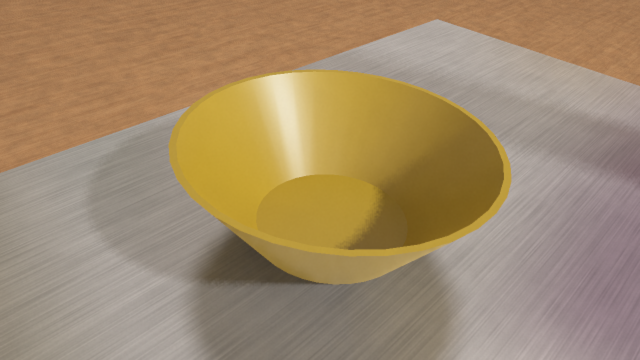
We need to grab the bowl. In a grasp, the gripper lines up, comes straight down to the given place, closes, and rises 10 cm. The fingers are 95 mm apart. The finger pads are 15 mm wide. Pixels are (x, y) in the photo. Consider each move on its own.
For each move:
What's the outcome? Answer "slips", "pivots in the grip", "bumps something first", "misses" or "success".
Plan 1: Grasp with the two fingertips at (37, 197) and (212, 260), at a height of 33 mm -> bumps something first
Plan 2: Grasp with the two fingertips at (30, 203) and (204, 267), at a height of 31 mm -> bumps something first
